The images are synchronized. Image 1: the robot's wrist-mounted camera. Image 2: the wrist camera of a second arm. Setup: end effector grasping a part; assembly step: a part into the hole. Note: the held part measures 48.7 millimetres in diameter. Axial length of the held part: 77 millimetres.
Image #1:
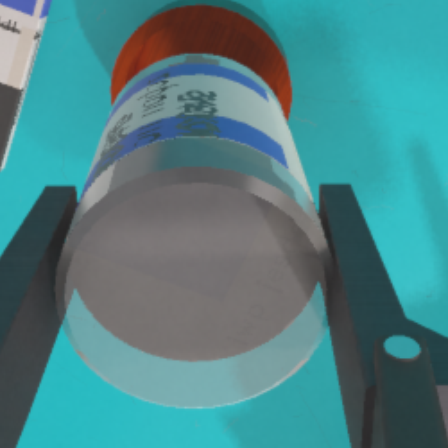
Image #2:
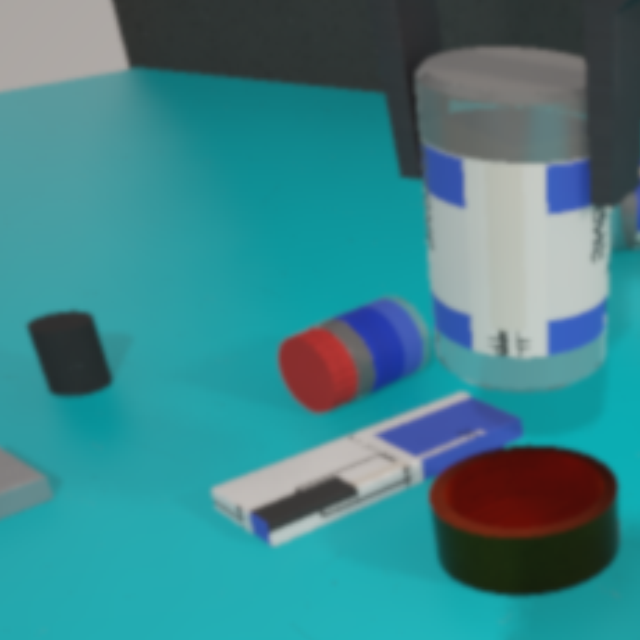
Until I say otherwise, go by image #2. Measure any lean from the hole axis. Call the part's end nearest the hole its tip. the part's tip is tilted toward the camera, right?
no
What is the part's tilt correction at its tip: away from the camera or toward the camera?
The tip needs 4.6° toward the camera.
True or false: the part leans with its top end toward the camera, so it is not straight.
True
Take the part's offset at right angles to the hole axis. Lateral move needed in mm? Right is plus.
-2.3 mm
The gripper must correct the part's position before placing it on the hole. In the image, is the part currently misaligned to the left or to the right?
To the right
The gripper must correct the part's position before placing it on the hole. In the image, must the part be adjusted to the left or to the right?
To the left
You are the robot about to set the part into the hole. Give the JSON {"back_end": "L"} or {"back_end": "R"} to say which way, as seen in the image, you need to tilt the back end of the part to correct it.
{"back_end": "L"}
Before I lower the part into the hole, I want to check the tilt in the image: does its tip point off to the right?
No
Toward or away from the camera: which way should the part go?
Away from the camera
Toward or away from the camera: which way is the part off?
Toward the camera
